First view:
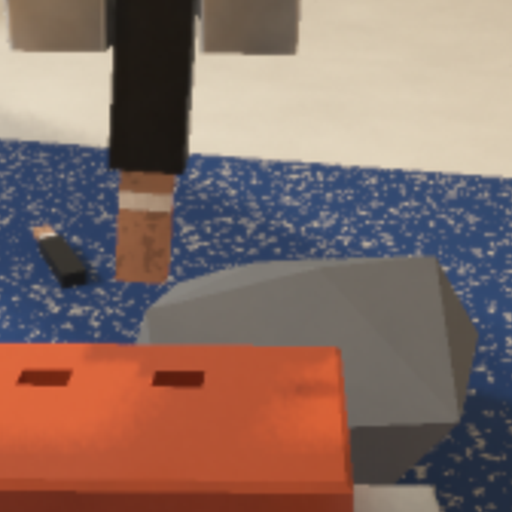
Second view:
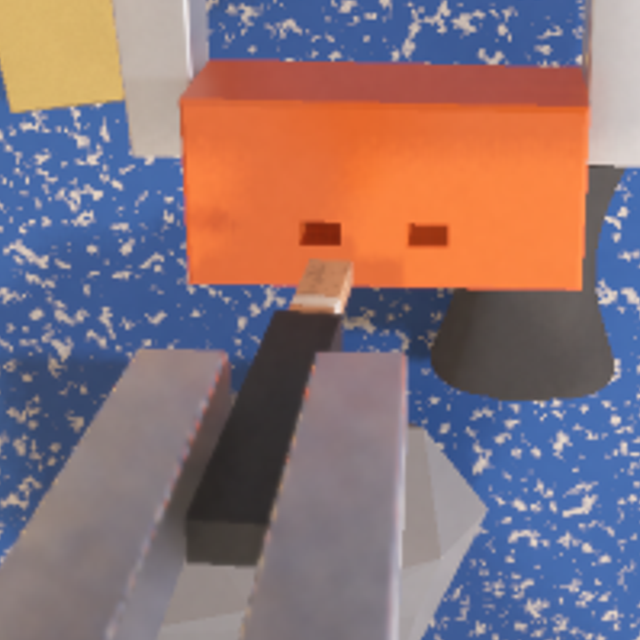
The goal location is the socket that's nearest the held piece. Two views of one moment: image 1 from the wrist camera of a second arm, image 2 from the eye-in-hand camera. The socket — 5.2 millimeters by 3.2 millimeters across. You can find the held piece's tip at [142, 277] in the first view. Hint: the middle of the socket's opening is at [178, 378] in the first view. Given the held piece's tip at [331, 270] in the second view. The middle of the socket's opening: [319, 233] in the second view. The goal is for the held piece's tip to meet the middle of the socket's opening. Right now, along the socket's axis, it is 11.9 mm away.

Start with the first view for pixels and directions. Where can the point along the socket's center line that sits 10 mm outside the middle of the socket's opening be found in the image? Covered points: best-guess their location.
[176, 288]
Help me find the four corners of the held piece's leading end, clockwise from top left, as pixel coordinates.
[119, 270], [169, 273], [165, 284], [114, 280]
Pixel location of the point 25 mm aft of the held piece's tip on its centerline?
[156, 21]
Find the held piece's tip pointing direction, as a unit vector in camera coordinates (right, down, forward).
[-0.08, 0.98, 0.20]
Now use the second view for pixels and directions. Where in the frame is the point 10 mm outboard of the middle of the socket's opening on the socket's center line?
[306, 273]
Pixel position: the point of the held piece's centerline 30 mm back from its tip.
[260, 459]
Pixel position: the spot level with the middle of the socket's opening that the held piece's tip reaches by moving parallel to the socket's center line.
[344, 223]
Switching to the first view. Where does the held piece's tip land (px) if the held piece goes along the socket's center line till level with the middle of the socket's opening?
[145, 386]
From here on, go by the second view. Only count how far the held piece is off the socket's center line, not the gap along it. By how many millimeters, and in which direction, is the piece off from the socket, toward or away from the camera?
2 mm toward the camera
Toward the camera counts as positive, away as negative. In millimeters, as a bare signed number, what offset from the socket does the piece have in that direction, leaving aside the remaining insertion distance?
2
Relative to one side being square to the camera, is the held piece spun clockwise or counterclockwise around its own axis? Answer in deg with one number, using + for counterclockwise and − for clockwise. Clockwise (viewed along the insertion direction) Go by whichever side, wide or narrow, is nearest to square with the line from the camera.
19
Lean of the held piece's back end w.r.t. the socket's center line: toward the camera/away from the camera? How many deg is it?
Away, 5°
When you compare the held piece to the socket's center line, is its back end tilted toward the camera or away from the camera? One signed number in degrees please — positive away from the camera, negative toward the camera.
5
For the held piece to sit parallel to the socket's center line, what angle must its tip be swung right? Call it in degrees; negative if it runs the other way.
-3
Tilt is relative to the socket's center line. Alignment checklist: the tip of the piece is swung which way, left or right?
right
